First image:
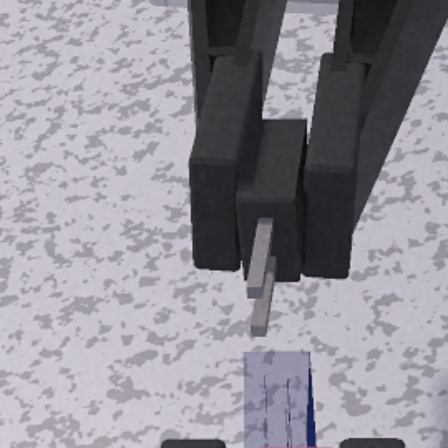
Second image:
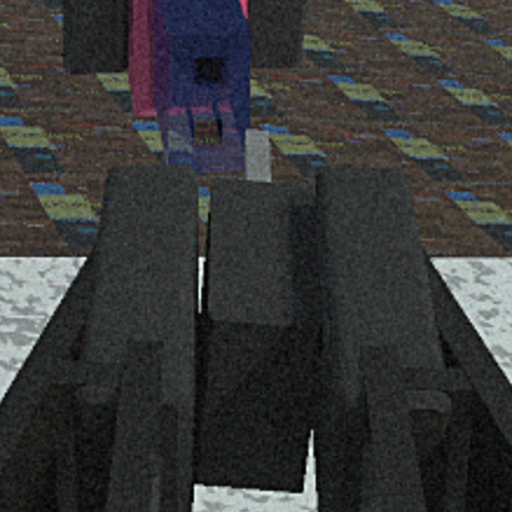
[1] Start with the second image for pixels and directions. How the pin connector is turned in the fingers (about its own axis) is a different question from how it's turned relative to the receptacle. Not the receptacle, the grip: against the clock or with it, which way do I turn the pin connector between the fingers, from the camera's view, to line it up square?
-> against
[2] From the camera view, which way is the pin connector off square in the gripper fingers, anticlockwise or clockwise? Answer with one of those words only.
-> clockwise
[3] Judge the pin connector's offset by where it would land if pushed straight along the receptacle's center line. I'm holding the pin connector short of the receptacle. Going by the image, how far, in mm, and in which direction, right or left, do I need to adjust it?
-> 1.6 mm, left
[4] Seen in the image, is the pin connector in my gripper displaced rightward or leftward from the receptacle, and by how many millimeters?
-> Rightward, 1.6 mm
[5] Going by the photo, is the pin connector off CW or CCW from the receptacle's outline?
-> It's off 4° CW.
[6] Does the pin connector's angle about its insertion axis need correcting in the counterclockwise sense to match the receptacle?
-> Yes.
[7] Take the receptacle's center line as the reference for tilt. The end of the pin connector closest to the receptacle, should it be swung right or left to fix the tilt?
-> It should be swung left.
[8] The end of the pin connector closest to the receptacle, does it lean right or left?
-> It leans right.
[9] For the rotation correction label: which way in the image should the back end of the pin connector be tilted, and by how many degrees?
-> Right, 7°
